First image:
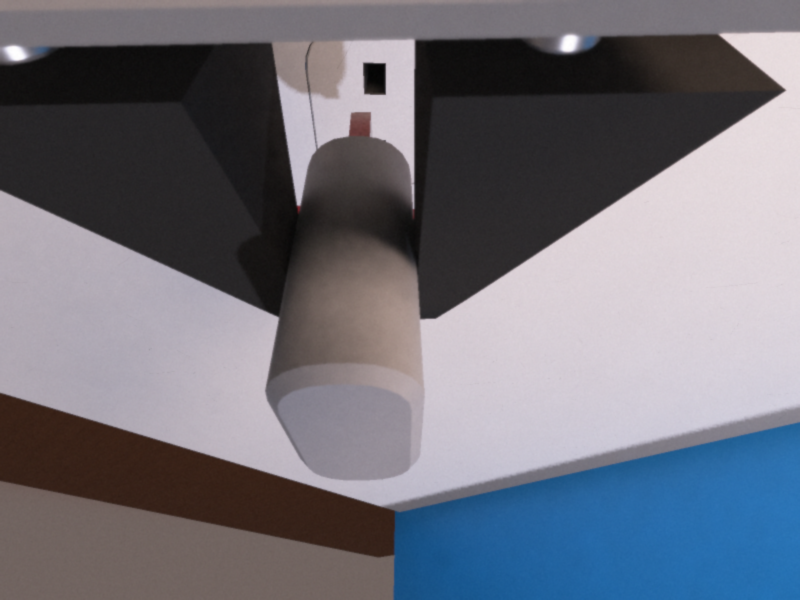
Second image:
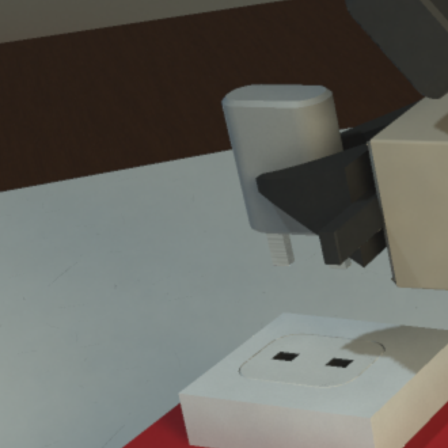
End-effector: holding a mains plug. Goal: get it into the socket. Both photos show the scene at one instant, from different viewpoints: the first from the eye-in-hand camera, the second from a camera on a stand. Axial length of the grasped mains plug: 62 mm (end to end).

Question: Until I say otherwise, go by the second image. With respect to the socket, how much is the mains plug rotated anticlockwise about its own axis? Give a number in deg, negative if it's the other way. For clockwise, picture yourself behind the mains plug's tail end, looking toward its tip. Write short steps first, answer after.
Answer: Across its tip, its midline runs from (276, 263) to (349, 267)
Matched to the socket, that would run from (277, 263) to (348, 268)
So it's rolled about 2° anticlockwise
So: 2

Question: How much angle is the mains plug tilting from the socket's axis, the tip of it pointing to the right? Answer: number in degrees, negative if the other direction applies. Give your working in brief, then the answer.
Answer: Tip at (312, 265)
50 mm back along its center line: (283, 127)
If it were straight, that would be at (288, 125)
The difference has a component of 5.6 px to the left
At about 3.12 px/mm, that's 5.6 / 3.12 = 1.8 mm
Its tail end leans asin(1.8 / 50) = 2° that way, so its tip points to the right
So: 2

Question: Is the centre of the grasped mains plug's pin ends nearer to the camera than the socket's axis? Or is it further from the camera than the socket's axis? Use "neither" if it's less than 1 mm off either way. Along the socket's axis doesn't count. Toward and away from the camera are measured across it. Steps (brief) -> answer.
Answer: The second image: tip at (312, 265), socket at (312, 359)
The first image: tip at (366, 171), socket at (375, 118)
Let g be the gap along the axis, d the offset away from the second image's camera, and s the offset to the right in the second image
s ≈ 5.5 mm
In the second image it looks 31.7 mm out along the axis: 0.91 g + 0.42 d = 31.7
In the first image it looks -0.9 mm across the axis (right is positive): -0.75 d - 0.66 s = -0.9
Solving: g = 36.5 mm, d = -3.6 mm
So: nearer

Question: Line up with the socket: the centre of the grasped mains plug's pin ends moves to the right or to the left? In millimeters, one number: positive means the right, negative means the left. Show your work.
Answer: Tip at (312, 265), socket at (312, 359)
Gap along the axis ≈ 36.7 mm
Pushed straight in, it lands at (328, 361)
Its miss has a component of 15.9 px to the right
Scale that way ≈ 2.9 px/mm
Offset = 15.9 / 2.9 = 5.5 mm
So: -5.5

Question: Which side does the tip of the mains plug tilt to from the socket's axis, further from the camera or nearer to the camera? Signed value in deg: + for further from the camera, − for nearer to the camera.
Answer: 1
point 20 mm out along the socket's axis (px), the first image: (371, 156)
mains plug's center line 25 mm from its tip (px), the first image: (362, 250)
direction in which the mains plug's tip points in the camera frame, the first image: [-0.02, -0.78, 0.62]
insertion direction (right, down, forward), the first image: [0.01, -0.77, 0.64]
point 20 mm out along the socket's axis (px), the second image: (303, 308)
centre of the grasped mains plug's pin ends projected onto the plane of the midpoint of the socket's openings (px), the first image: (374, 95)

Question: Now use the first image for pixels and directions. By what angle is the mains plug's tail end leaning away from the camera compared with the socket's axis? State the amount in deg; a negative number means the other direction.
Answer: 1

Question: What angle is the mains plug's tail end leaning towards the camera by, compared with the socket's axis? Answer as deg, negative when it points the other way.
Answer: -1

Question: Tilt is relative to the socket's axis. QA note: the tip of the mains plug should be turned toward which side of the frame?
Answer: Right

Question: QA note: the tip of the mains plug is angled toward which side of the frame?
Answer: Left
